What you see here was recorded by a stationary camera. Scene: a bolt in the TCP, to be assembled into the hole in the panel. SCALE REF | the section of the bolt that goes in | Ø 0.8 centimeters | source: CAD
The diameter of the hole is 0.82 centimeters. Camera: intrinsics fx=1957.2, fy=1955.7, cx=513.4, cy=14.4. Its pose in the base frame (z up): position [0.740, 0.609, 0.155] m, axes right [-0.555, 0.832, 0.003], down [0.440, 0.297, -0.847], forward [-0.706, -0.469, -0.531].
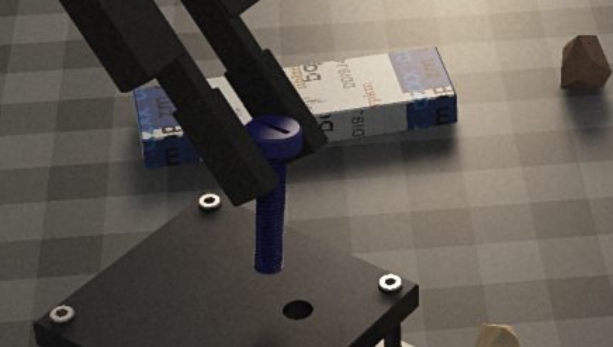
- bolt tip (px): (268, 267)
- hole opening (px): (297, 309)
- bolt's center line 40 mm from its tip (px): (272, 135)
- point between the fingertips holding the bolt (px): (282, 173)
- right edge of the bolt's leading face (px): (282, 267)
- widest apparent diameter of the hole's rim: 31 px
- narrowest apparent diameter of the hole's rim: 20 px
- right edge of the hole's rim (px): (313, 308)
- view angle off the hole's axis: 50°
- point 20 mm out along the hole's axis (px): (293, 251)
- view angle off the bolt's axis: 58°
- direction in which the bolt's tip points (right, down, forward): [-0.08, 0.91, 0.40]
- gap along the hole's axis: 10.7 mm
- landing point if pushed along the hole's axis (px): (270, 298)

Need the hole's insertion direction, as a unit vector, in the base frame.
[0.00, 0.00, -1.00]

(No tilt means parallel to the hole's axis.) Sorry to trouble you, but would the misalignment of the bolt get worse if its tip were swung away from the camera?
No

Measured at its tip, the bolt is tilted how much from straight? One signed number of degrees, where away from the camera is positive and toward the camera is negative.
-7°

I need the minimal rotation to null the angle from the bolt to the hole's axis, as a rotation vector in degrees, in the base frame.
[-1, 9, 0]

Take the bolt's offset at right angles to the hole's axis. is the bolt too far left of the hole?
yes

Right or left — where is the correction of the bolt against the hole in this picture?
Right

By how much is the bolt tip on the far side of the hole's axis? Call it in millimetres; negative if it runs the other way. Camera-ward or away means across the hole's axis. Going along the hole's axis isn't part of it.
5.7

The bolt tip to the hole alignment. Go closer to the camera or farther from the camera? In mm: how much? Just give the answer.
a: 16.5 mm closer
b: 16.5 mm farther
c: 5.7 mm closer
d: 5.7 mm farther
c
